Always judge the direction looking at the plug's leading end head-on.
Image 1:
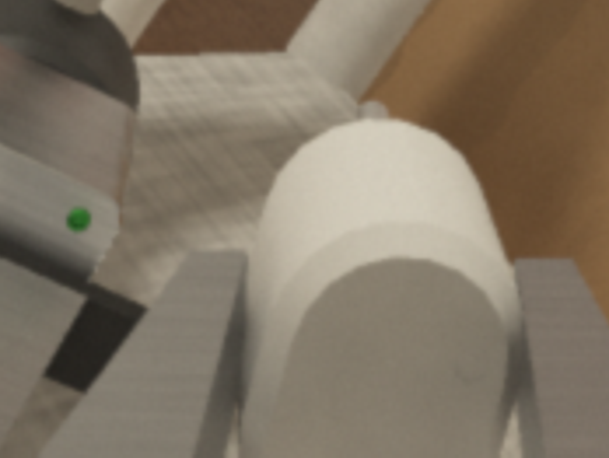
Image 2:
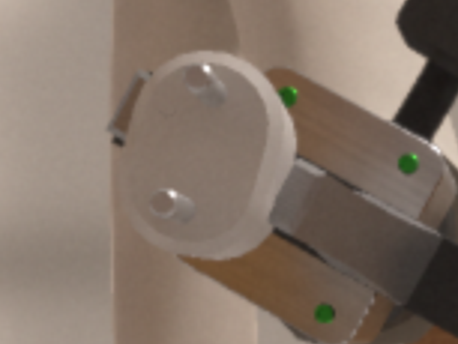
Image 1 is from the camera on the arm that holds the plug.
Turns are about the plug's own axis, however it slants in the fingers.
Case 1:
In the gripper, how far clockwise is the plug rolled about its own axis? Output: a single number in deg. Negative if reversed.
-14

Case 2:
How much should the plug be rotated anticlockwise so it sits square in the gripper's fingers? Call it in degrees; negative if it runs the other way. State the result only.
-14
